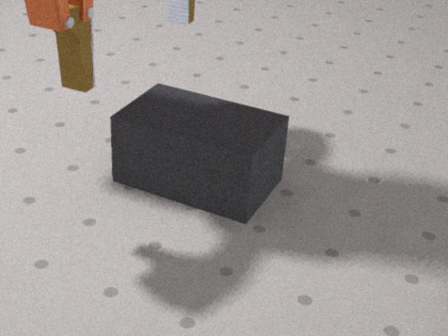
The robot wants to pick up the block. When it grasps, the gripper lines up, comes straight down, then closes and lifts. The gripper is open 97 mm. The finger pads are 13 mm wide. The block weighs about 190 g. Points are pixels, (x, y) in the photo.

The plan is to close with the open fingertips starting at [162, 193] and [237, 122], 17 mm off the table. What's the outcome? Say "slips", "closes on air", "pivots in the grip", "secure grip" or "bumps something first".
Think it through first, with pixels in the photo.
Way in: clear.
The fingers overlap it by 27 mm from their tips.
Width at the pads: 53 mm
Once gripped, the pads press on it head-on.
Weight: about 190 g
Center of mass: [199, 149], 2 mm horizontally from the middle of where it's gripped
The pads can hold that.
Answer: secure grip
